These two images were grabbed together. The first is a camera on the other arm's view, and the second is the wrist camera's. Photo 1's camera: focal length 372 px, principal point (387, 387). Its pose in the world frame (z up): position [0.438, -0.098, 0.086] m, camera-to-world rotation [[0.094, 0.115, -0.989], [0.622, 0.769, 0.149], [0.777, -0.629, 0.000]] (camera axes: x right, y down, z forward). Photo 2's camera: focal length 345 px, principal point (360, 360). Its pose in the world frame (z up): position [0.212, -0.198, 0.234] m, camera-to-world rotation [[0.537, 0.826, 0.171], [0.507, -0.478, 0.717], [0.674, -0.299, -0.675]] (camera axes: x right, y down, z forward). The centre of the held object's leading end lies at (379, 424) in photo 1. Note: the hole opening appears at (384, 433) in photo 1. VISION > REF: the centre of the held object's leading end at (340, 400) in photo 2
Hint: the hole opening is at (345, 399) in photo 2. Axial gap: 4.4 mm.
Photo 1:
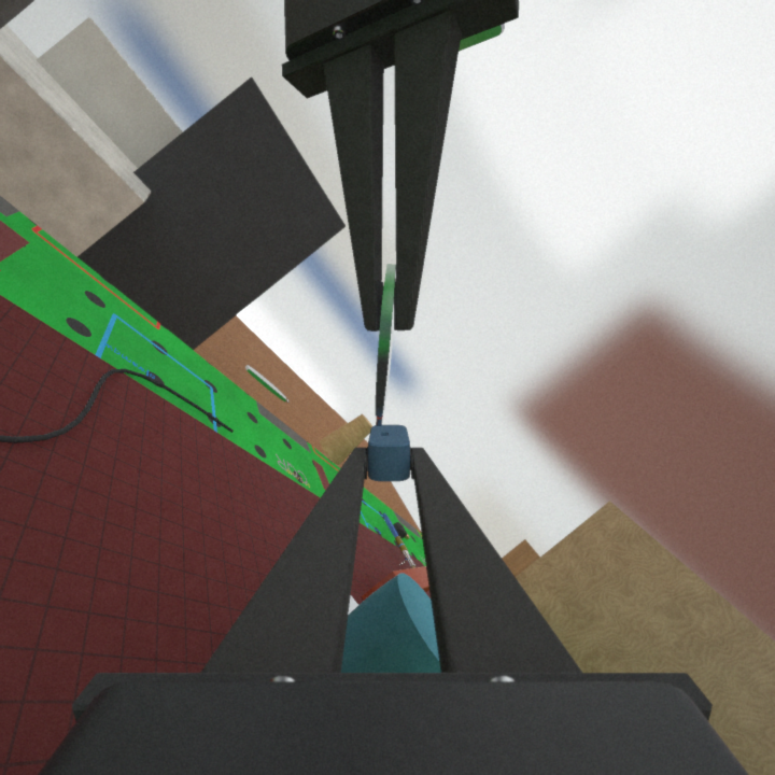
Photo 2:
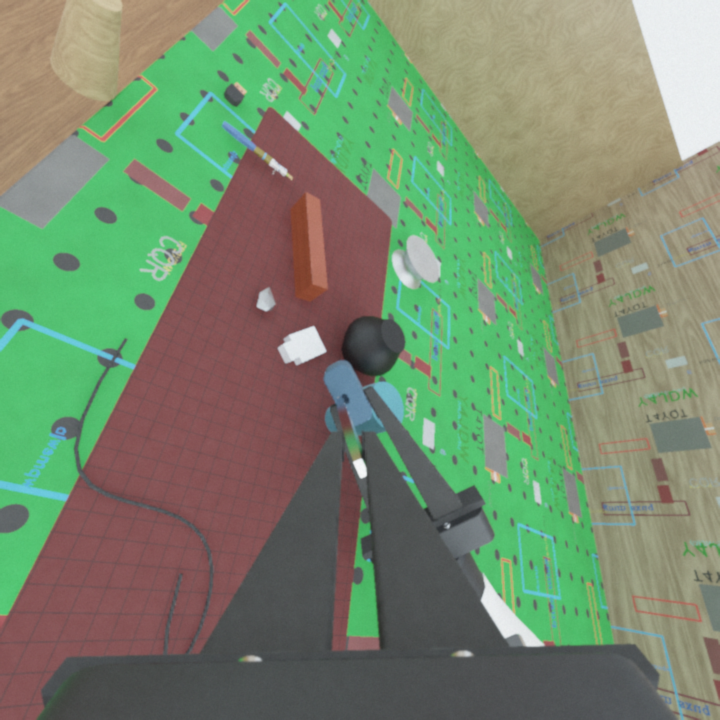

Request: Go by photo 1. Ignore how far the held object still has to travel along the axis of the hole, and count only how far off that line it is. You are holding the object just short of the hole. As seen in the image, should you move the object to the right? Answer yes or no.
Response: Yes
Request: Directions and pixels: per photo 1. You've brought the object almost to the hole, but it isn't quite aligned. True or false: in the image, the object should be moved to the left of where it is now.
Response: False
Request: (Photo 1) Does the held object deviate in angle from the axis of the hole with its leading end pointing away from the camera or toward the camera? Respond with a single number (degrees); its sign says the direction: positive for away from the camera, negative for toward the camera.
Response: 9.6
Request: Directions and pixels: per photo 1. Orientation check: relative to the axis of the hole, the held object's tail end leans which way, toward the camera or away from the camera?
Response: Toward
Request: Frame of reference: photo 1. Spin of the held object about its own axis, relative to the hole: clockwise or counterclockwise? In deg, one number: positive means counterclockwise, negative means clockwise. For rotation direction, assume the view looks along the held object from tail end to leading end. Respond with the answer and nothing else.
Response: -5.7
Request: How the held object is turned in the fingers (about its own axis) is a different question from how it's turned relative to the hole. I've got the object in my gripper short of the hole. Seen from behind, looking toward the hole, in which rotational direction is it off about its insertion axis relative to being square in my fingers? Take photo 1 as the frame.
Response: Counter-clockwise
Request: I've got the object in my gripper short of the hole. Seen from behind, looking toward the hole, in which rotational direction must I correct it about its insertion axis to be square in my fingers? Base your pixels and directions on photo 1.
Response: Clockwise
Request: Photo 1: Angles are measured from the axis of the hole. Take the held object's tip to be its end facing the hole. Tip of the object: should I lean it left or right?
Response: Right.
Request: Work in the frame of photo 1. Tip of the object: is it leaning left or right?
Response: Left.
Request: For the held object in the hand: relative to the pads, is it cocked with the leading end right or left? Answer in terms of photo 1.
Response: Left
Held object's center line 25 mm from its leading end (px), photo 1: (383, 373)
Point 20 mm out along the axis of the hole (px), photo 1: (384, 392)
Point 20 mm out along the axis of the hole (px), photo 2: (345, 409)
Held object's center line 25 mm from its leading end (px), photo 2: (345, 418)
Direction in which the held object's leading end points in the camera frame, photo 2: [-0.17, -0.29, 0.94]
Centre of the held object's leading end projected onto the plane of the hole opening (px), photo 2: (340, 398)
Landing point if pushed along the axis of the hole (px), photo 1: (379, 432)
